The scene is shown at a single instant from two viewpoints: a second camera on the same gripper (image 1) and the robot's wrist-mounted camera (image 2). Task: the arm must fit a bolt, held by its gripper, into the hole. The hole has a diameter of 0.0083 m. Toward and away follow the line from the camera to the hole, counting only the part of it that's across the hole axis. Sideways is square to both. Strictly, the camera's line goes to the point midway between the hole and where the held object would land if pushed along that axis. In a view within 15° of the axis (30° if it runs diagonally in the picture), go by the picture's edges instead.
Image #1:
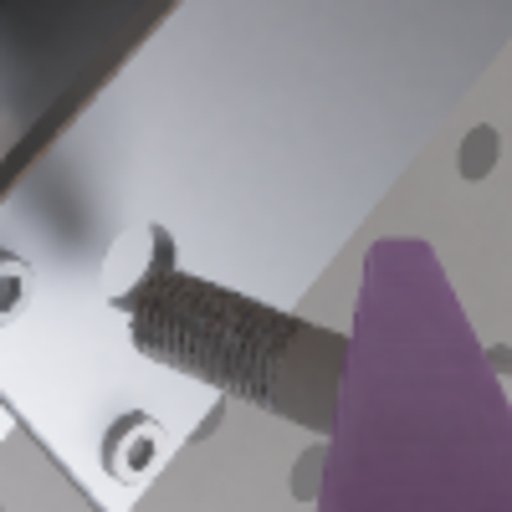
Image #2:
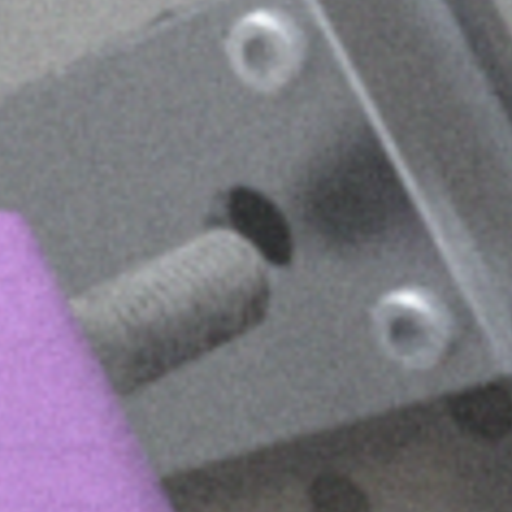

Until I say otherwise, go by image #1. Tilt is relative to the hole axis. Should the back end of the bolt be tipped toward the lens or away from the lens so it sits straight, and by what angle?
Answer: Toward the lens, 6°

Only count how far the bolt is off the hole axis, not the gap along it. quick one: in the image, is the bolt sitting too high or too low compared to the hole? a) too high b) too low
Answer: b

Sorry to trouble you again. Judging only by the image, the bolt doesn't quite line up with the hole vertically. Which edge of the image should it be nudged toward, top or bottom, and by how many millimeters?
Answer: Top, 2.4 mm

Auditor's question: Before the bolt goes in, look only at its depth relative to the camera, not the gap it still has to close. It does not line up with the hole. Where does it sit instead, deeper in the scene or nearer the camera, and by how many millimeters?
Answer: Nearer the camera, 2.5 mm

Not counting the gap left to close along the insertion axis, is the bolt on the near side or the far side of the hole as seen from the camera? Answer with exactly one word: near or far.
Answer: near

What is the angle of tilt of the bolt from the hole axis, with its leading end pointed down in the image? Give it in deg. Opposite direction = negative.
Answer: 6

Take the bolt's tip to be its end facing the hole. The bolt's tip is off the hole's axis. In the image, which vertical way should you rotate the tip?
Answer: Up

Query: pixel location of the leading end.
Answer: (159, 311)

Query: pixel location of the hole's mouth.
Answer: (139, 267)

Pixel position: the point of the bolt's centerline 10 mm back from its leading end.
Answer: (246, 348)

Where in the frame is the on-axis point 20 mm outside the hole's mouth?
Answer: (285, 350)

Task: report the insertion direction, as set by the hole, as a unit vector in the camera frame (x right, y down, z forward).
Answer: [-0.60, -0.15, 0.79]

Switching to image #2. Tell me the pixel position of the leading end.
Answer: (235, 278)

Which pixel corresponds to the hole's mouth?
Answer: (248, 234)

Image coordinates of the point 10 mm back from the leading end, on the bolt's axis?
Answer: (149, 321)

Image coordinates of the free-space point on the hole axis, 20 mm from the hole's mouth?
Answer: (108, 326)

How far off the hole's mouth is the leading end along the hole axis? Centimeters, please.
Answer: 0.76 cm

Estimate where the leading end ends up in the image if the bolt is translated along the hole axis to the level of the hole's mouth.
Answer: (286, 243)

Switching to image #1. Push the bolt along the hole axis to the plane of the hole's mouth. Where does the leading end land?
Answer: (107, 281)

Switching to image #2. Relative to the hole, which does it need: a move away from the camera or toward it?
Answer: away

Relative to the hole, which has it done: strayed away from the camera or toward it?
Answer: toward
